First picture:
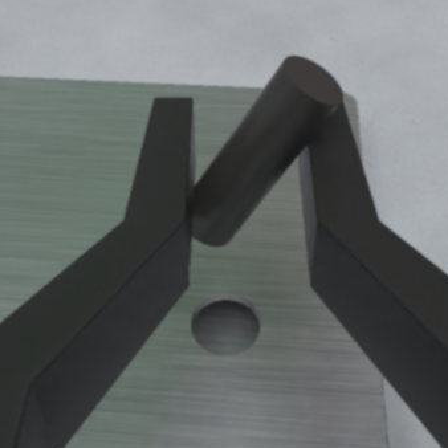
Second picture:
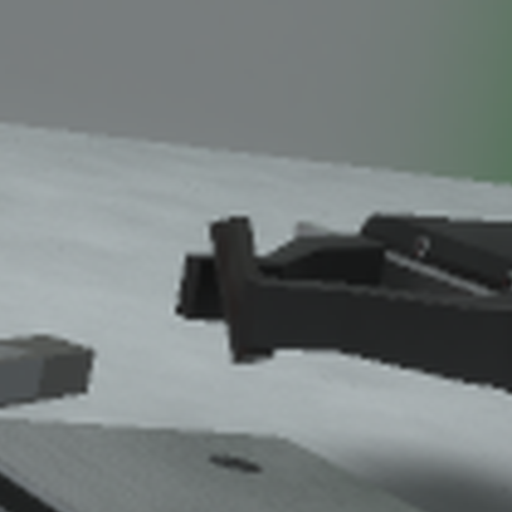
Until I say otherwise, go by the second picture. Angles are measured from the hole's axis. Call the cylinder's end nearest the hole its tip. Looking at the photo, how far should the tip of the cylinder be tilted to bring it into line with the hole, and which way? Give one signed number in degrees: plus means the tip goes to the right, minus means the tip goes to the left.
-21.4°

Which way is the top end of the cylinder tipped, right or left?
It's tipped left.

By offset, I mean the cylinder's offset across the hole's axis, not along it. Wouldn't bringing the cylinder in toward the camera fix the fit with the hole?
No

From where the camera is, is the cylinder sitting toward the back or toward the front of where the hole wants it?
front

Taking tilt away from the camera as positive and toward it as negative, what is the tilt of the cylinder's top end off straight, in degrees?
+20.5°
